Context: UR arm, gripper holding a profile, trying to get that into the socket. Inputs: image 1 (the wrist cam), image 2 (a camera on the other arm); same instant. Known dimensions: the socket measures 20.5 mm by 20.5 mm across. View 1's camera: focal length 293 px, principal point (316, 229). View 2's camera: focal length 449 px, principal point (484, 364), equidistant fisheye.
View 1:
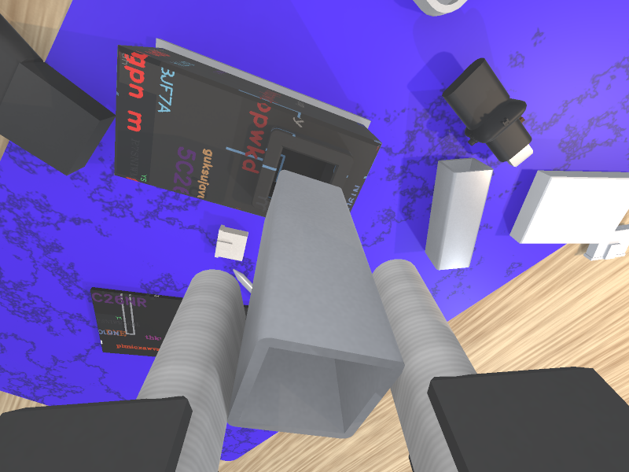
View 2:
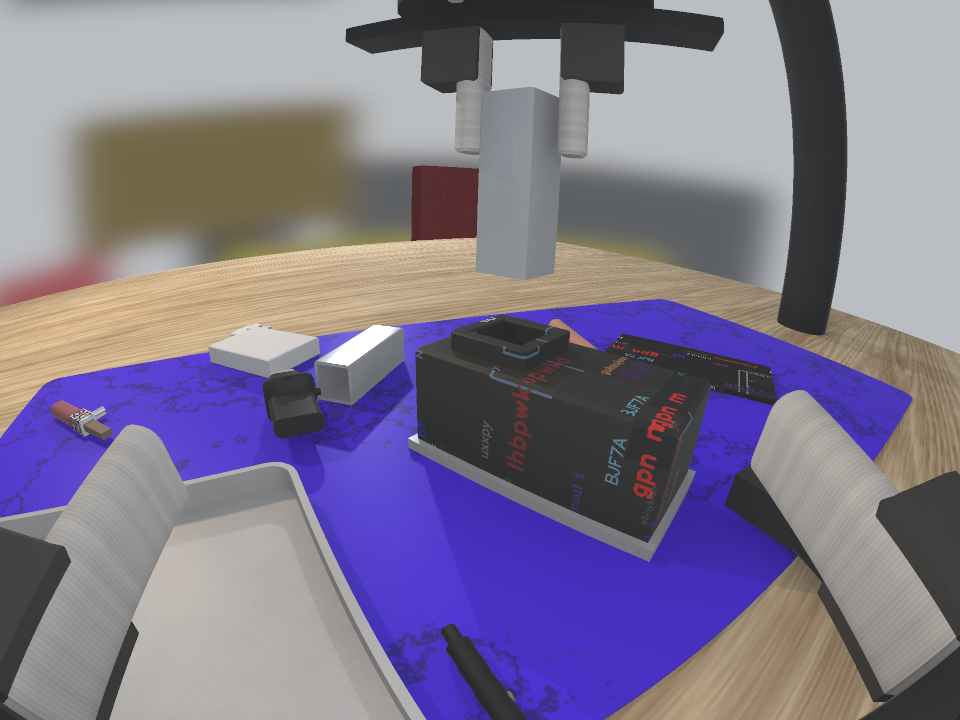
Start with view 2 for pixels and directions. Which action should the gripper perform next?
It's lined up and straight, so guide it straight in.
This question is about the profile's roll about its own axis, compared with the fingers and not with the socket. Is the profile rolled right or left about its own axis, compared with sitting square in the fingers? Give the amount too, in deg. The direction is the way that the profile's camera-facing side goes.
21 degrees left
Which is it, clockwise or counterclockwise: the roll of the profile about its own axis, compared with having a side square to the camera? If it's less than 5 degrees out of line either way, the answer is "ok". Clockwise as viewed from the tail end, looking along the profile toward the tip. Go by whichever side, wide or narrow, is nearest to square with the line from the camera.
clockwise
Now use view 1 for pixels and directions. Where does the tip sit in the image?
(302, 207)
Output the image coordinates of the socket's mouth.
(301, 183)
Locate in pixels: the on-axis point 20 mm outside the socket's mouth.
(302, 206)
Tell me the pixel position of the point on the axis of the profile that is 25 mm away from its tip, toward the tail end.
(304, 252)
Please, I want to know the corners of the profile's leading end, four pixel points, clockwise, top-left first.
(280, 168), (343, 188), (321, 241), (263, 225)
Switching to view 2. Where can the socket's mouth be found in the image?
(512, 330)
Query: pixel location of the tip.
(515, 272)
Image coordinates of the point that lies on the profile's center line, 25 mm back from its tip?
(519, 198)
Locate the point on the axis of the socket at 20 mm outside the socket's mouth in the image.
(515, 274)
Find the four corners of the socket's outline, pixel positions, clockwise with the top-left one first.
(470, 330), (505, 319), (551, 330), (520, 344)
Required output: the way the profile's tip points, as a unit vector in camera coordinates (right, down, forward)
[-0.03, 0.93, 0.37]
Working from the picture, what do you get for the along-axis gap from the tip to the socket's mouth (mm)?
21
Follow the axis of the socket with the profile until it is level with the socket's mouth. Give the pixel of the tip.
(512, 330)
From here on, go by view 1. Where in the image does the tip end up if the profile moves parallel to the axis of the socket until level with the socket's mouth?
(301, 183)
